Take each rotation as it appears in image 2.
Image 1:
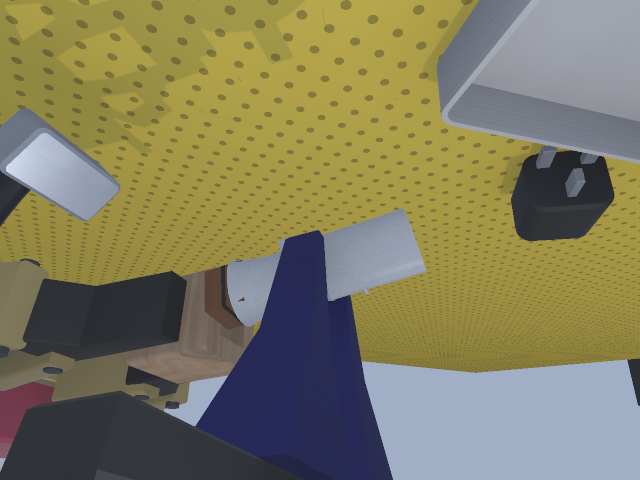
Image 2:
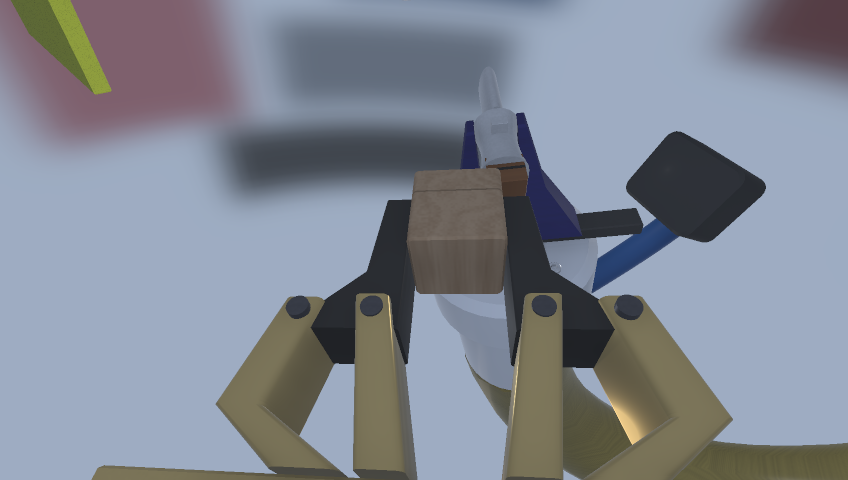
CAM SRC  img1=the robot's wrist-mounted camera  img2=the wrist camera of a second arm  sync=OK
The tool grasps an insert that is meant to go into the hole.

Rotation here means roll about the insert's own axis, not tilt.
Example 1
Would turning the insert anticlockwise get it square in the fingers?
yes
